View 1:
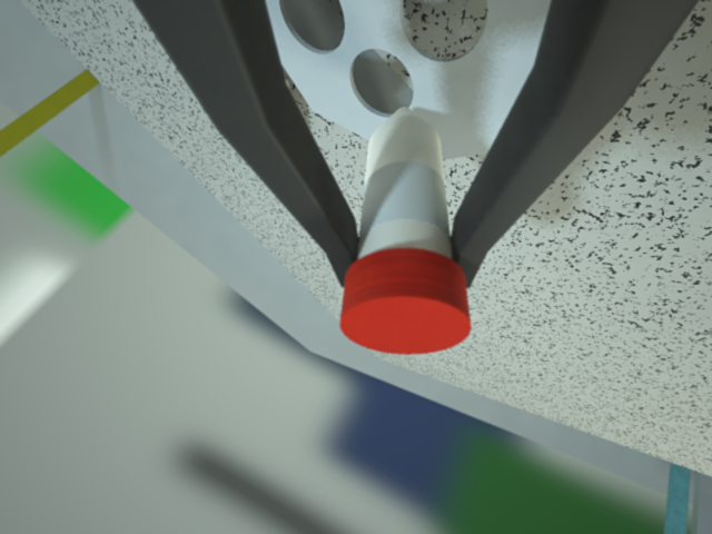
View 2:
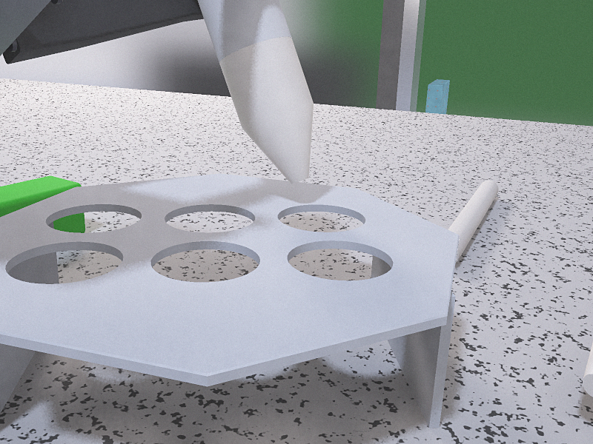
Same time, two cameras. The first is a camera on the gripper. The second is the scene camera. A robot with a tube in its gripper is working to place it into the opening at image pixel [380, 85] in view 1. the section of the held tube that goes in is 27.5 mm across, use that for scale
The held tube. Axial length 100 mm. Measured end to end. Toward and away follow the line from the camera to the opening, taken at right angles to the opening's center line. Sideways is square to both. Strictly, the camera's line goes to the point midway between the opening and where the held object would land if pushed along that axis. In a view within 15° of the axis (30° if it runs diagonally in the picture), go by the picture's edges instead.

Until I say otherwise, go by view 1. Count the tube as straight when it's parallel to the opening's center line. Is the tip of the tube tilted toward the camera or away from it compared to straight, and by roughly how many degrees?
Away from the camera, 18°
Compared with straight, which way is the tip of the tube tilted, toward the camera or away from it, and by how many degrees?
Away from the camera, 18°
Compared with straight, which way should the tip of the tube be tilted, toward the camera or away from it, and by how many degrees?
Toward the camera, 18°
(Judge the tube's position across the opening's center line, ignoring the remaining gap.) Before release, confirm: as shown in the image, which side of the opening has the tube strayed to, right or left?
Right
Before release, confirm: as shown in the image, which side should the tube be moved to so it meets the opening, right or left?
Left
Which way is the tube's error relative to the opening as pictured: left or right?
Right
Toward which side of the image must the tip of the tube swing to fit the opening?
Right
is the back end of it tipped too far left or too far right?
right
